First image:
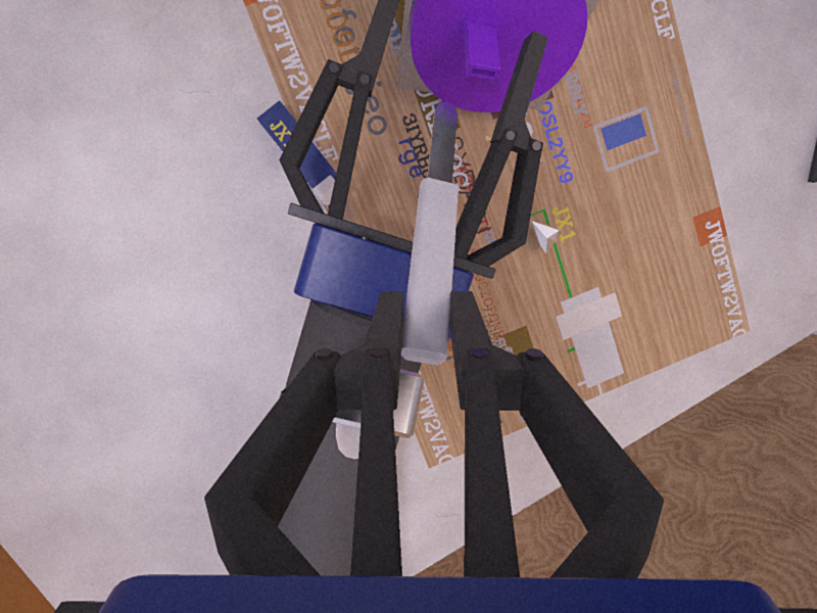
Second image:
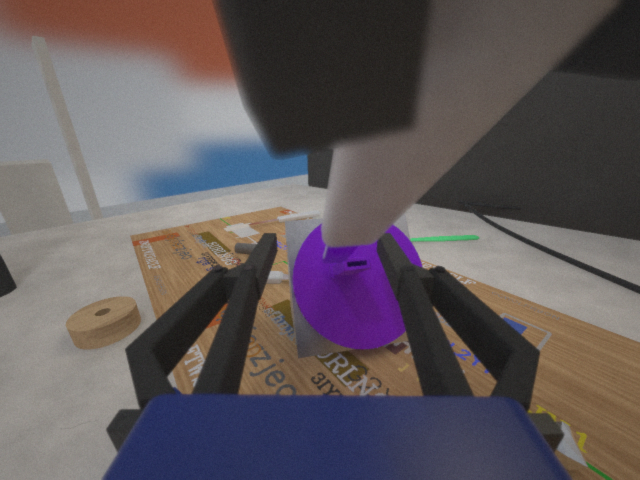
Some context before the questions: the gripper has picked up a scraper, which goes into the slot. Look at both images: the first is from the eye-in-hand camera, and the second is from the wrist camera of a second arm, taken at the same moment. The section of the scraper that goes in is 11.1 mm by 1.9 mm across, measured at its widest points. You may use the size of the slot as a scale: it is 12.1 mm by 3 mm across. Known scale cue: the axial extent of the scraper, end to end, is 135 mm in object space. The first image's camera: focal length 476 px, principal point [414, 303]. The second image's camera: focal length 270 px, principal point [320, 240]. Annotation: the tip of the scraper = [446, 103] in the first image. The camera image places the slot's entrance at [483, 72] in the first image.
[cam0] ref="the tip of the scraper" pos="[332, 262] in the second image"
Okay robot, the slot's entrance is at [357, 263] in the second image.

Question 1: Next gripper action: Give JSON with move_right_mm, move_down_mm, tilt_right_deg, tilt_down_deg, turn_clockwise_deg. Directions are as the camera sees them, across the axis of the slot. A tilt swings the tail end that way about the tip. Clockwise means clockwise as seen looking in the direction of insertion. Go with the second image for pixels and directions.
{"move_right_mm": 19.6, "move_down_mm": -3.3, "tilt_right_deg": 6, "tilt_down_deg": 1, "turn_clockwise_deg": -2}

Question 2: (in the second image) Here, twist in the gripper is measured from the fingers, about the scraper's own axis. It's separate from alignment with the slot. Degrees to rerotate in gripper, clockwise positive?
-14°

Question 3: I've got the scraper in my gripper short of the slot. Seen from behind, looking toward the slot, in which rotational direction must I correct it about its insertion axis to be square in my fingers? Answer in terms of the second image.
Counter-clockwise
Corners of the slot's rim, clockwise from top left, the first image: [472, 67], [495, 71], [493, 76], [471, 72]
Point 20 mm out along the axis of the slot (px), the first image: [485, 99]
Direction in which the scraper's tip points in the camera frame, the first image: [0.09, -0.87, 0.49]
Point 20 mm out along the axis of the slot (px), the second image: [367, 258]
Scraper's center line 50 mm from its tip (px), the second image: [347, 235]
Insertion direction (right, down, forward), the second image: [-0.14, 0.22, 0.96]
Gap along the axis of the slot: 26 mm
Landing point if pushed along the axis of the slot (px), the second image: [324, 268]
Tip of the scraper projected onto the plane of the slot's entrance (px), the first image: [445, 67]

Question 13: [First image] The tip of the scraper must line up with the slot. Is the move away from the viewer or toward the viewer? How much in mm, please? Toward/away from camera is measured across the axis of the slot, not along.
Away, 6 mm

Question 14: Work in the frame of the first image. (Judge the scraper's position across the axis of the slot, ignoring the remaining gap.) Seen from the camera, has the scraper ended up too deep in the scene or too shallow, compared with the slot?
Too shallow
